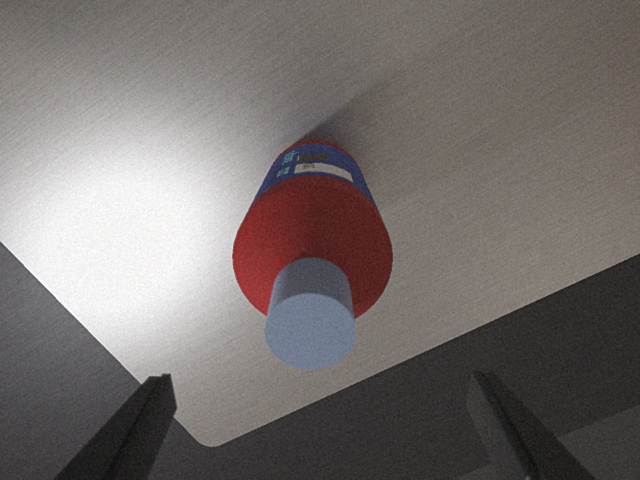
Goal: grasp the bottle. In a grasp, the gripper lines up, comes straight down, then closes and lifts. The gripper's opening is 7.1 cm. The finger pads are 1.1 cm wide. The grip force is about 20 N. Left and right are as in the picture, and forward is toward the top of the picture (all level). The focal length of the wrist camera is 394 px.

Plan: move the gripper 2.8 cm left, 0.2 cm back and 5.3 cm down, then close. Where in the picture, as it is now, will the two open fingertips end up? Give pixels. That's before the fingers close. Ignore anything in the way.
(147, 288) and (340, 287)

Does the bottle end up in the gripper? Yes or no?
No

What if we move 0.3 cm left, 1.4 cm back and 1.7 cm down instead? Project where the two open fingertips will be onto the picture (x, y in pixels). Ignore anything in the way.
(191, 384) and (431, 382)

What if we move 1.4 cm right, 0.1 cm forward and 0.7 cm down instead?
(236, 366) and (510, 363)

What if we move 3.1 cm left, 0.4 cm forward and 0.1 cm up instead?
(40, 378) and (341, 376)

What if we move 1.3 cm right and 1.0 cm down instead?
(237, 361) and (504, 358)
